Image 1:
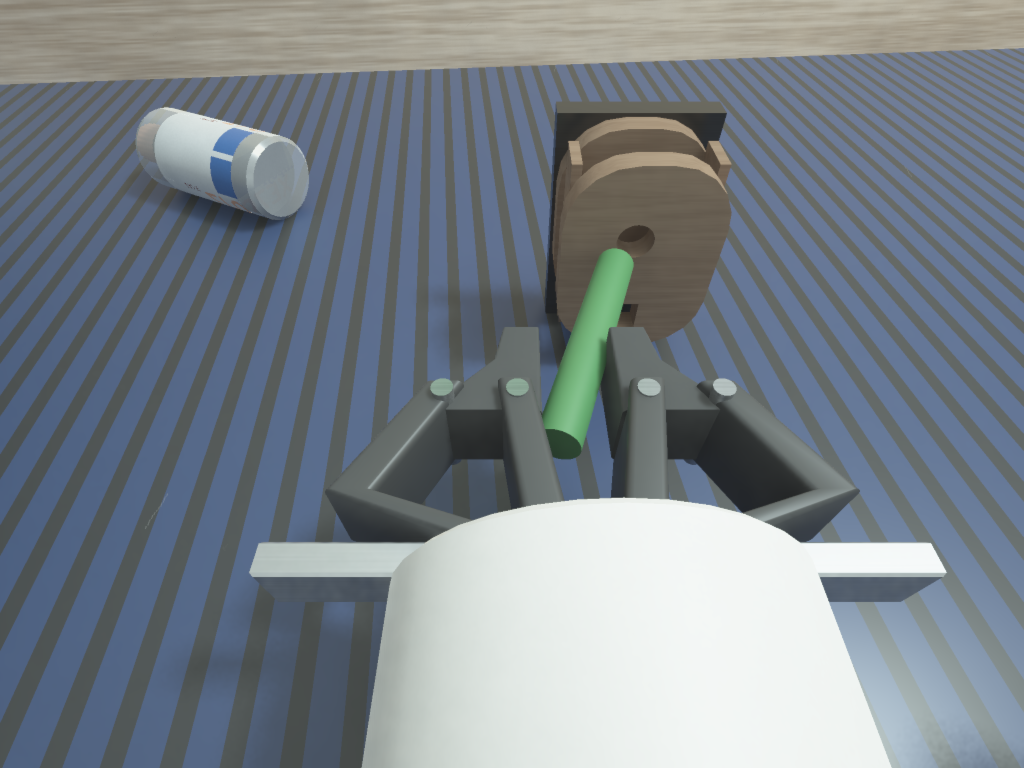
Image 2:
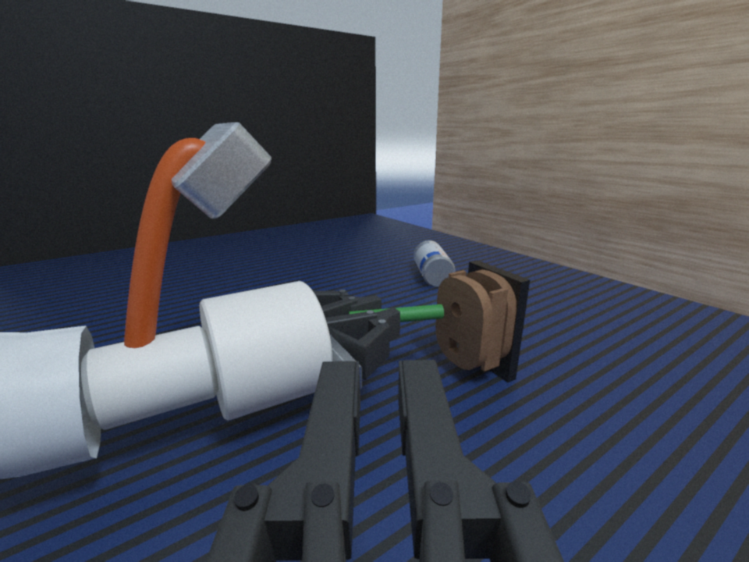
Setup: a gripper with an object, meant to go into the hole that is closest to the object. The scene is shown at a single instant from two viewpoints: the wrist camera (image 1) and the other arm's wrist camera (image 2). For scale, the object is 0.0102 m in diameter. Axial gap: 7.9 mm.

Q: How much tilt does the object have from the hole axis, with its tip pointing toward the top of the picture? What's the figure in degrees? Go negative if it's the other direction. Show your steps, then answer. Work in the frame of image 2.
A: Tip at (441, 311)
20 mm back along its center line: (414, 313)
If it were straight, that would be at (418, 317)
The difference has a component of 4.9 px toward the top of the picture
At about 1.46 px/mm, that's 4.9 / 1.46 = 3.4 mm
Its tail end leans asin(3.4 / 20) = 10° that way, so its tip points toward the bottom of the picture
Answer: -10
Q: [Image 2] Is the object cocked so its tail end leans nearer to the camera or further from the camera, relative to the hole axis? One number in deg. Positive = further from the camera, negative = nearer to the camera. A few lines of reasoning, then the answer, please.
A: If it were straight, the object would be seen about 54° from end-on
It's seen about 70° from end-on
Its tail end leans 70 - 54 = 16° further from the camera, so its tip points nearer to the camera
Answer: +16
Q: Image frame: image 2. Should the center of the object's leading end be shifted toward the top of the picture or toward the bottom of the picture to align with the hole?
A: Down
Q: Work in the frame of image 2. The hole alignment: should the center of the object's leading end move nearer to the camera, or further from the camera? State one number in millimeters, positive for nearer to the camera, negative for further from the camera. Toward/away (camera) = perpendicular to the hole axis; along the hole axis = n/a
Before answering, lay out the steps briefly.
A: Image 2: tip at (441, 311), hole at (456, 309)
Image 1: tip at (615, 264), hole at (635, 241)
Let g be the gap along the axis, d the offset away from image 2's camera, and s the offset downward in image 2
s ≈ -1.6 mm
In image 2 it looks 10.3 mm out along the axis: 0.79 g + 0.61 d = 10.3
In image 1 it looks -6.9 mm across the axis (right is positive): -0.99 d + 0.17 s = -6.9
Solving: g = 7.9 mm, d = 6.7 mm
Answer: +6.7
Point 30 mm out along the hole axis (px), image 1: (653, 310)
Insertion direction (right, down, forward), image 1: [0.00, -0.76, 0.65]
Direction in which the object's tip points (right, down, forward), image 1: [0.31, -0.72, 0.63]
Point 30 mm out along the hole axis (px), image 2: (421, 319)
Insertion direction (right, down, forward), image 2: [0.87, -0.18, 0.45]
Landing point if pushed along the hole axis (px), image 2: (450, 309)
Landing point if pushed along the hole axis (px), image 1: (612, 247)
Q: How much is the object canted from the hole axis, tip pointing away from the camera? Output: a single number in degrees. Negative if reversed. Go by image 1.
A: +7
